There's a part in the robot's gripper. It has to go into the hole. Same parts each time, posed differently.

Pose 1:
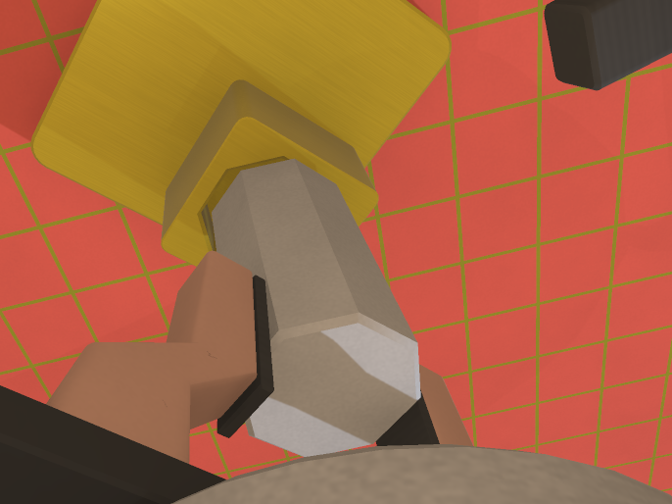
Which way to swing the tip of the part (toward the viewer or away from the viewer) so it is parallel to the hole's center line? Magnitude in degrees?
Away, 0.5 degrees
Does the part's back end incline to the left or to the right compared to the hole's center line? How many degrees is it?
Right, 2.5 degrees
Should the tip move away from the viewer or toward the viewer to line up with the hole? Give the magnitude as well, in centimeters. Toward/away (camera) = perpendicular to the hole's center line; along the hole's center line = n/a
Away, 0.22 cm
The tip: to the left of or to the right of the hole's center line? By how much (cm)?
Right, 0.24 cm

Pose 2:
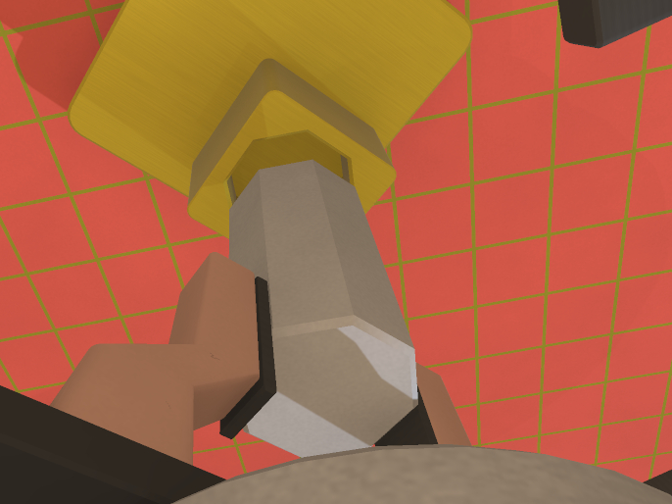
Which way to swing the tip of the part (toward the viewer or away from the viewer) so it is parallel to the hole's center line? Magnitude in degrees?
0.0 degrees
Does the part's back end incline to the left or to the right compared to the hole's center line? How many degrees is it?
0.0 degrees
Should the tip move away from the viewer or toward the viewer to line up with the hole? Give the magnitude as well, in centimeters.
0.00 cm
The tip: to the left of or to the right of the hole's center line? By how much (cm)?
0.00 cm

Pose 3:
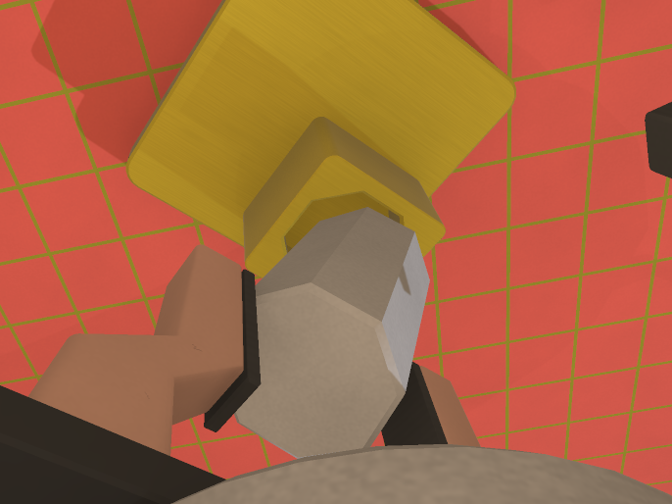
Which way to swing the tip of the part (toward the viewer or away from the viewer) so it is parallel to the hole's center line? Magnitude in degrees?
Toward, 21.1 degrees
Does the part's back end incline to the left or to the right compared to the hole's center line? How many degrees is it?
Left, 14.1 degrees
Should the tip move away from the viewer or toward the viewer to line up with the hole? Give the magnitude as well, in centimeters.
Away, 0.32 cm
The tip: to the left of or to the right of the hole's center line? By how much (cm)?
Right, 0.32 cm

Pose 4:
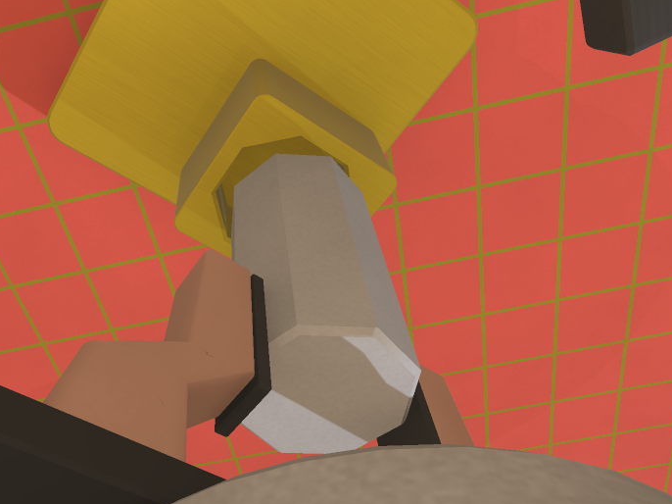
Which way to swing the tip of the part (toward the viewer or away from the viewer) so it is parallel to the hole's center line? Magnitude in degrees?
Away, 2.3 degrees
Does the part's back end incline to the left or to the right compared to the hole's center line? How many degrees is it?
Left, 0.5 degrees
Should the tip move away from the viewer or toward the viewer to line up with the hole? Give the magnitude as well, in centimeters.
Toward, 0.08 cm
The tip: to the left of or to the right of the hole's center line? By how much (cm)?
Right, 0.27 cm

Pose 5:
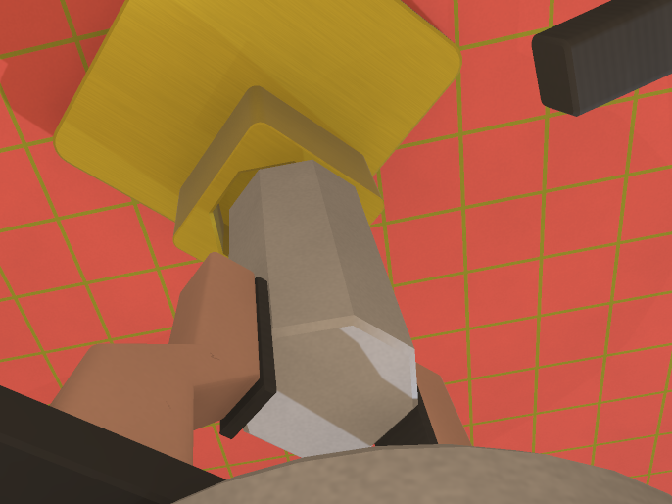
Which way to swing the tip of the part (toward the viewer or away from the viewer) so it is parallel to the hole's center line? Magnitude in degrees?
0.0 degrees
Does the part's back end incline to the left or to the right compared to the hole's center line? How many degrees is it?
0.0 degrees
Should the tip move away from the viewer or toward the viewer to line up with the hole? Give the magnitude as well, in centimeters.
Away, 0.54 cm
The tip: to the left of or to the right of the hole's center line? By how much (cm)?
Right, 0.50 cm

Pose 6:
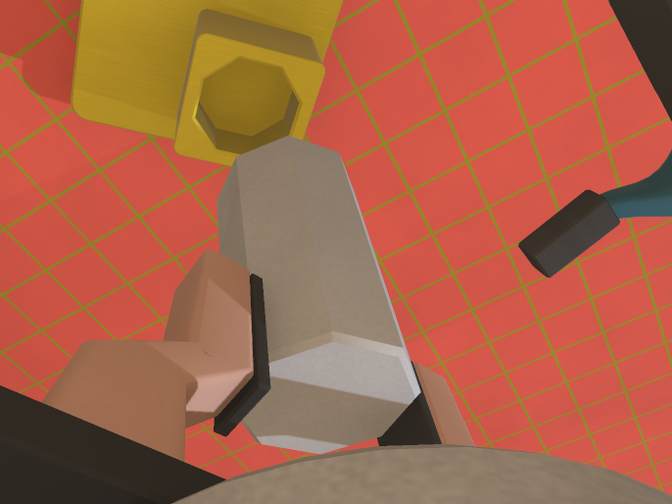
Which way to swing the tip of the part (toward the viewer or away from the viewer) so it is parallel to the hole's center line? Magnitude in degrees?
Away, 5.6 degrees
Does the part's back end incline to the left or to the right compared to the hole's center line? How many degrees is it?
Right, 0.9 degrees
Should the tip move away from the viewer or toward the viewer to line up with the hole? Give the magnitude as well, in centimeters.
Away, 0.47 cm
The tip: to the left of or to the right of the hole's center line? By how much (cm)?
Right, 0.80 cm

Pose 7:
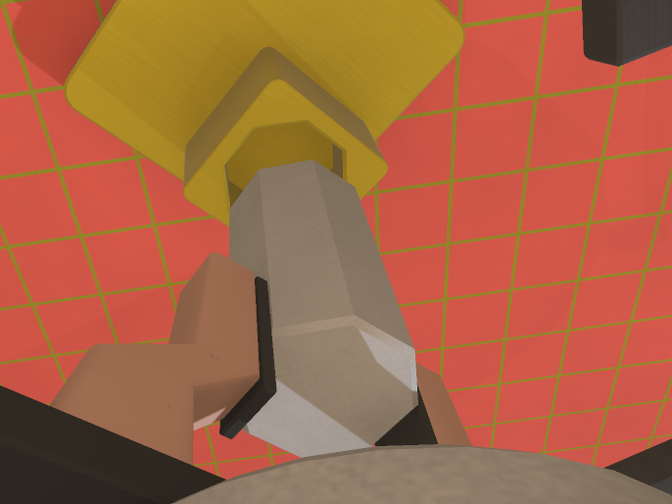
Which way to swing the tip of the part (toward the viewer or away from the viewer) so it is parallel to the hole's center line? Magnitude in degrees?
Toward, 2.0 degrees
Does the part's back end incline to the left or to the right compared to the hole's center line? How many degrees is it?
Left, 1.6 degrees
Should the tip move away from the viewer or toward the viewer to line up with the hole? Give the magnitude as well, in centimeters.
Toward, 0.03 cm
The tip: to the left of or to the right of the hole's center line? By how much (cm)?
Right, 0.02 cm

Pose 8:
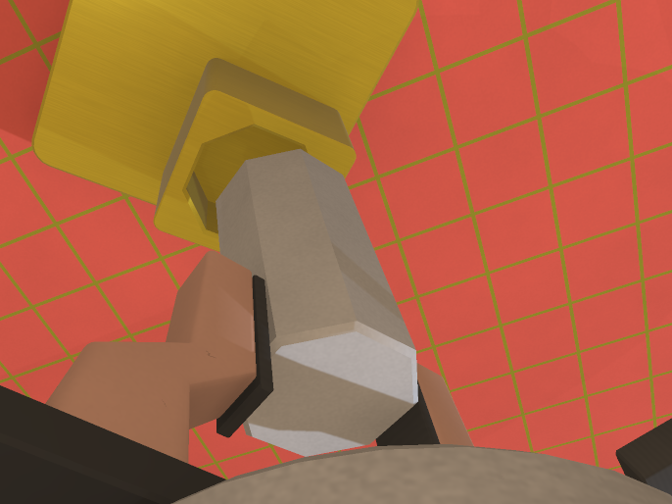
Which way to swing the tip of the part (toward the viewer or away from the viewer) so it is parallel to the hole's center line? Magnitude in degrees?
Away, 3.9 degrees
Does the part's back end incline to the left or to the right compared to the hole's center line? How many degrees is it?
Right, 3.0 degrees
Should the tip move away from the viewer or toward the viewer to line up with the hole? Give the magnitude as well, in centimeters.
Away, 0.05 cm
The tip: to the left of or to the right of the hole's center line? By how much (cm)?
Right, 0.76 cm
